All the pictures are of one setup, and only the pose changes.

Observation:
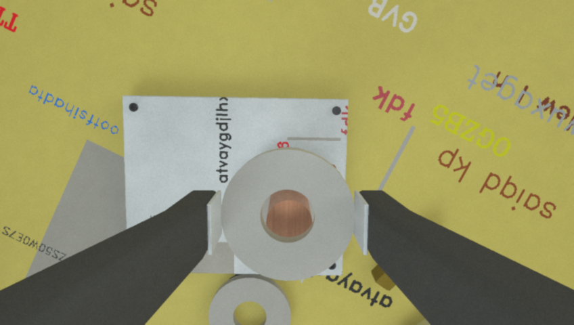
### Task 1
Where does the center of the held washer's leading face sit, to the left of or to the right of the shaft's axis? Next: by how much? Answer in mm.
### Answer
0 mm
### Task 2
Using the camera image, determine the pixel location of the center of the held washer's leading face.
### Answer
(288, 211)
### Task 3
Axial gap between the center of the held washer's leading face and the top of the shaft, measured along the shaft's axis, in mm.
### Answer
12 mm

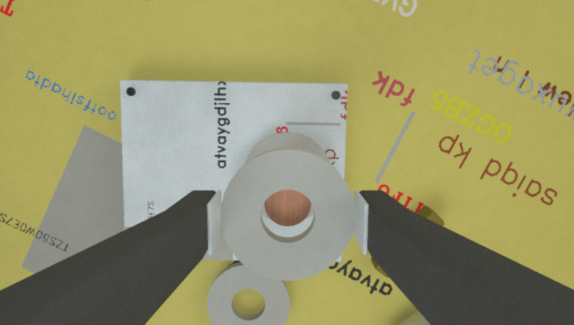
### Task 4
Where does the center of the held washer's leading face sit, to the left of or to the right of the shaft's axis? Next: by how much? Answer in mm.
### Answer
0 mm
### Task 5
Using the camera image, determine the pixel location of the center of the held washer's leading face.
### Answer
(287, 211)
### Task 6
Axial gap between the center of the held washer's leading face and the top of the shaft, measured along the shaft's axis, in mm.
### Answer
Hard to tell when looking along the axis: about 0 to 16 mm. A side view would settle it.

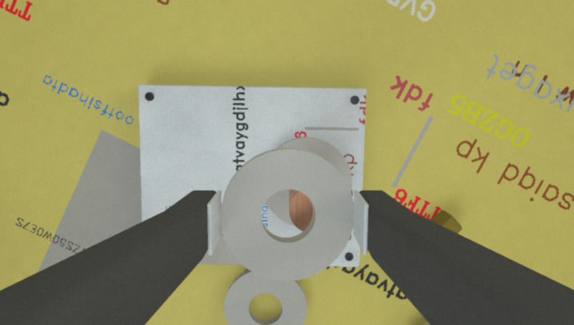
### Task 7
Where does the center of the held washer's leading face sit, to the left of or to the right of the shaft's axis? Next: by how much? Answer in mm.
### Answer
left, 9 mm
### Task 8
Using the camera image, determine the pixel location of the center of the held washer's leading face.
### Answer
(286, 211)
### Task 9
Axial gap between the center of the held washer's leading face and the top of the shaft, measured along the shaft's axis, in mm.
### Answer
11 mm
